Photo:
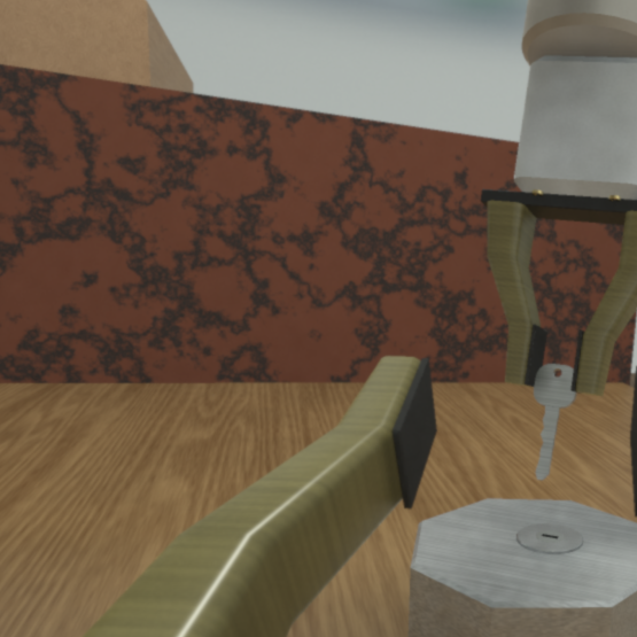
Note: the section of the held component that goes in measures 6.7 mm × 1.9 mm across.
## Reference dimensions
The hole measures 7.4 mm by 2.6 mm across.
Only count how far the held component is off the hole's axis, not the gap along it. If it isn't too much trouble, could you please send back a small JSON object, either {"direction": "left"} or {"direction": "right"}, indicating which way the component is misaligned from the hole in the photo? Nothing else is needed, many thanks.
{"direction": "left"}

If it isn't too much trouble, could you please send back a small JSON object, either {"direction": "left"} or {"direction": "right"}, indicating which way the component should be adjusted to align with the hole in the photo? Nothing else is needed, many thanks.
{"direction": "right"}

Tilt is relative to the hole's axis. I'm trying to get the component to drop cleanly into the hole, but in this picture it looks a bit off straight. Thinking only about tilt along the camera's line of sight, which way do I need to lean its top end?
Toward the camera

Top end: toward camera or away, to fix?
toward

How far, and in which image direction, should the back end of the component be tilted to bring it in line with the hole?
5° to the left
